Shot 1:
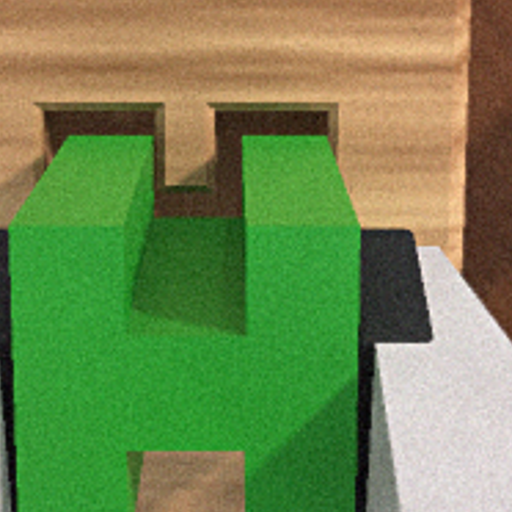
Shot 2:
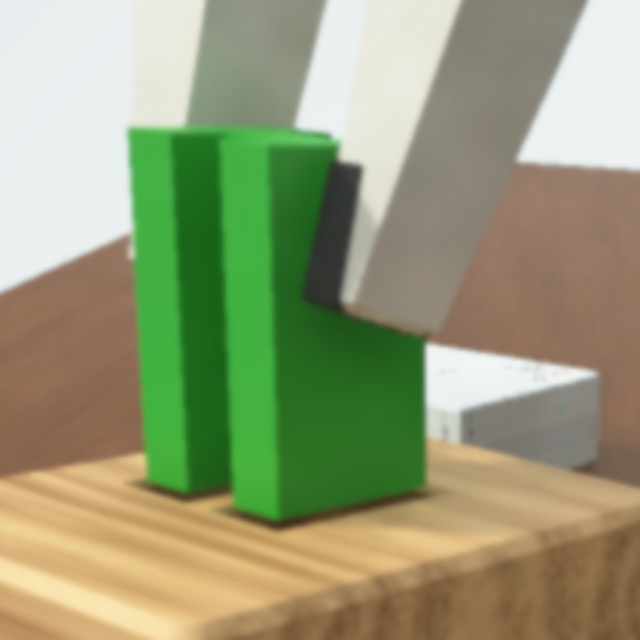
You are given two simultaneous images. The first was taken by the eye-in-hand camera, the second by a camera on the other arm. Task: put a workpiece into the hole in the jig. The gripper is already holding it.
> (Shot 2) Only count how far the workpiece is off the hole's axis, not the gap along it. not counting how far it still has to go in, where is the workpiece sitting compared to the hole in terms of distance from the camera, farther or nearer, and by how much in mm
farther, 1.6 mm

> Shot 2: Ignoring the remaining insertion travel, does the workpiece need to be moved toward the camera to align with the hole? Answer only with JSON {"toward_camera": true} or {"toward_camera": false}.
{"toward_camera": true}

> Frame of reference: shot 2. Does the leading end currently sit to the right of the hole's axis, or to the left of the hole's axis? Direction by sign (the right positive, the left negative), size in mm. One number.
-0.2

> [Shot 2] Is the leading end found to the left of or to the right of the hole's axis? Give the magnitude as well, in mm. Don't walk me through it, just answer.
Left, 0.2 mm

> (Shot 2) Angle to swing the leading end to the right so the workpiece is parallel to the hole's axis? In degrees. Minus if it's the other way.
0
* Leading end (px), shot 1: (198, 261)
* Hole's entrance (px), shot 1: (186, 253)
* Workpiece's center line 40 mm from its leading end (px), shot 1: (188, 365)
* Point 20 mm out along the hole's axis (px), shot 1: (180, 297)
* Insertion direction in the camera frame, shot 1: [0.00, -0.23, 0.97]
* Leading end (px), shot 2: (288, 483)
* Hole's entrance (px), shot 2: (290, 487)
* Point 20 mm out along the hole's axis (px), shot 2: (286, 348)
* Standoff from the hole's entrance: 0.2 mm
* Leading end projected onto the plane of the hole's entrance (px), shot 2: (288, 484)
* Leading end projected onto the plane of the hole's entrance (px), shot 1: (198, 260)
